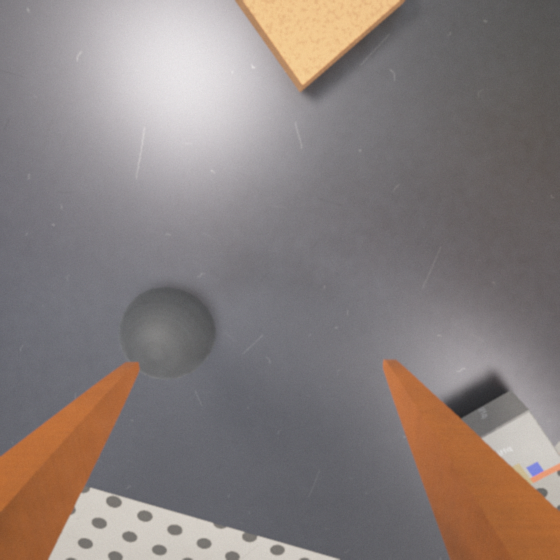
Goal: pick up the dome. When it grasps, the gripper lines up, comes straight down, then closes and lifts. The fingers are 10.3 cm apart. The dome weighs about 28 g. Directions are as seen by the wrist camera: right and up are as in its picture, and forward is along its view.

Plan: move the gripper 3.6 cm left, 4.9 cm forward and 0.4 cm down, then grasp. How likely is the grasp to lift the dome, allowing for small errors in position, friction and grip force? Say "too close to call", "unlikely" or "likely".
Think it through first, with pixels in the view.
Open fingertips: (106, 352) and (294, 350)
Their height above the table: 2.2 cm
Way in: clear.
The fingers overlap it by 0.6 cm from their tips.
They meet a corner or a slope.
That's too steep for friction to hold.
Answer: unlikely
